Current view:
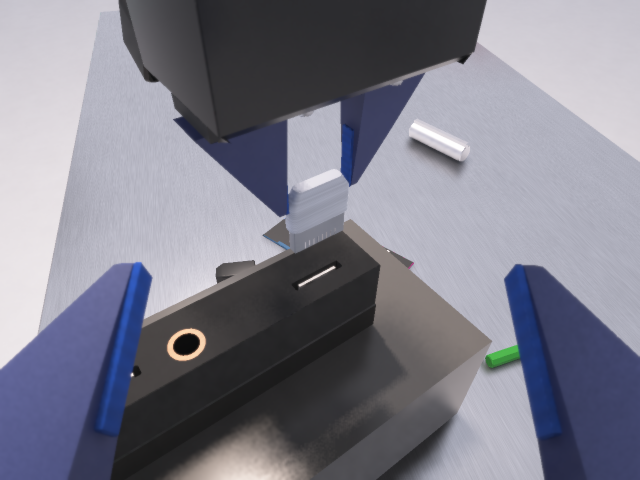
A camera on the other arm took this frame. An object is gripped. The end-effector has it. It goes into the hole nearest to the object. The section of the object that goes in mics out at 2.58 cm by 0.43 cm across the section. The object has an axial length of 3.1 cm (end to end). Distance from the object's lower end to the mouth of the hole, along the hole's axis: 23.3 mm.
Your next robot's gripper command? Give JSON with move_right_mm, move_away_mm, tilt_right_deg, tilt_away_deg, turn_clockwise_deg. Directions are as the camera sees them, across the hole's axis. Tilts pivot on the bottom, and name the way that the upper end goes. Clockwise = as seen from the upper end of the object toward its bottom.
{"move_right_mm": 0.0, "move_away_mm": 0.0, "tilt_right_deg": 0, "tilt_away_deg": 0, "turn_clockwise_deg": 0}
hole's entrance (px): [317, 274]
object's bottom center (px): [317, 239]
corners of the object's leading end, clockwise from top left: [289, 248], [338, 224], [343, 230], [295, 254]
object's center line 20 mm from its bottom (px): [317, 202]
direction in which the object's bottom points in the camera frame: [-0.01, 0.71, 0.71]
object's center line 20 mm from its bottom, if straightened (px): [317, 202]
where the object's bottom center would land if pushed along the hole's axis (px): [317, 275]
